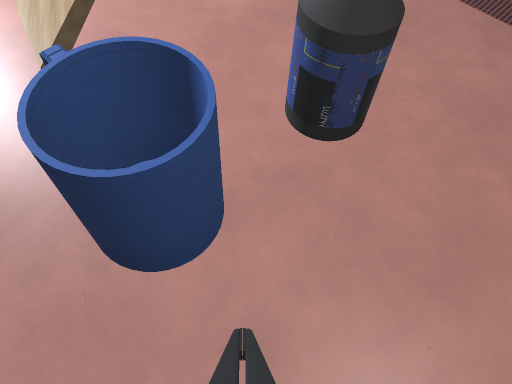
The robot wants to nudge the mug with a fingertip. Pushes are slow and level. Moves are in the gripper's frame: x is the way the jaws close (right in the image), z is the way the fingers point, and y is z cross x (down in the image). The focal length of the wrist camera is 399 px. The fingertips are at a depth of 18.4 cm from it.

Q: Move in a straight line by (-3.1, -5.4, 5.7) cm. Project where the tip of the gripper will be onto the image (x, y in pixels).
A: (190, 188)

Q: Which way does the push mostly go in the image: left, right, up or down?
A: up

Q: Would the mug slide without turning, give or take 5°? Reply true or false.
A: false
